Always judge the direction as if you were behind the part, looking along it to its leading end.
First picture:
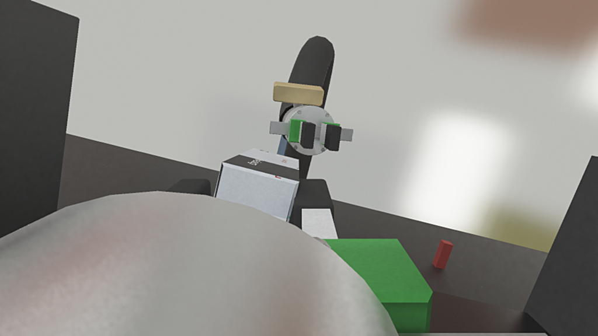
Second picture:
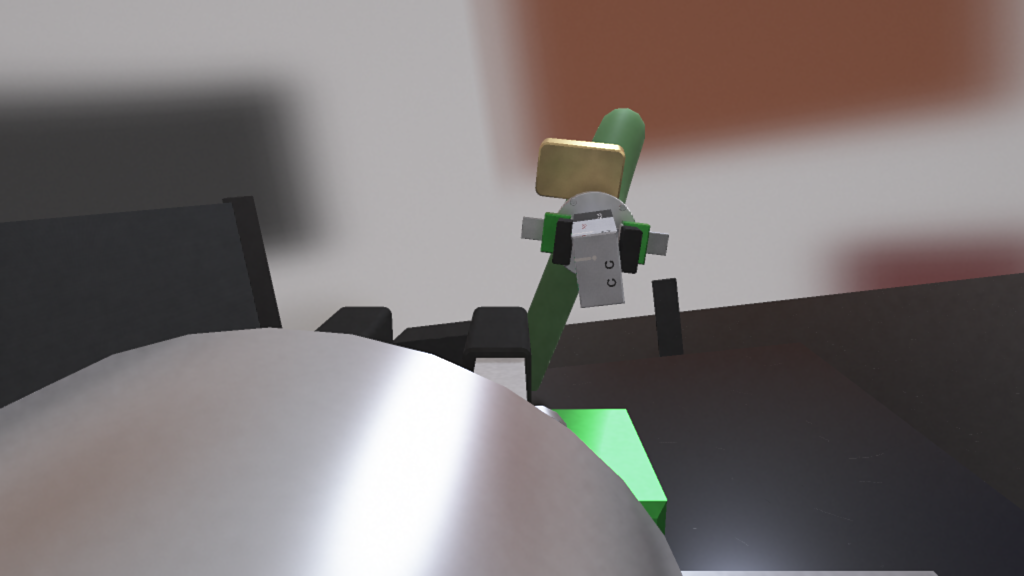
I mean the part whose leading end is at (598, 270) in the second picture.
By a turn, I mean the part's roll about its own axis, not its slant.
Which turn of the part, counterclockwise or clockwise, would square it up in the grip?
counterclockwise
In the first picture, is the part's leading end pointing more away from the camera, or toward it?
away
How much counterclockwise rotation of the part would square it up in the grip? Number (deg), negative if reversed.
15
